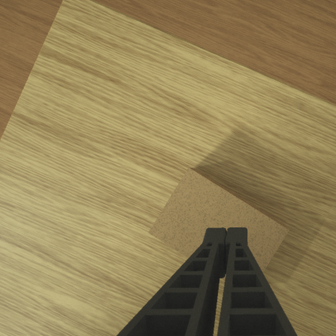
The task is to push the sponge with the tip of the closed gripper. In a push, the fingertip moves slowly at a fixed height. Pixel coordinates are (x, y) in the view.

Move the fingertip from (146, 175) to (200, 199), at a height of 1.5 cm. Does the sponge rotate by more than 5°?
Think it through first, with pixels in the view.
In the view, it goes mostly right.
The center of mass is at (219, 228).
The push's line passes above the center of mass.
Pushing right, above the center of mass, turns it clockwise.
Answer: Yes.
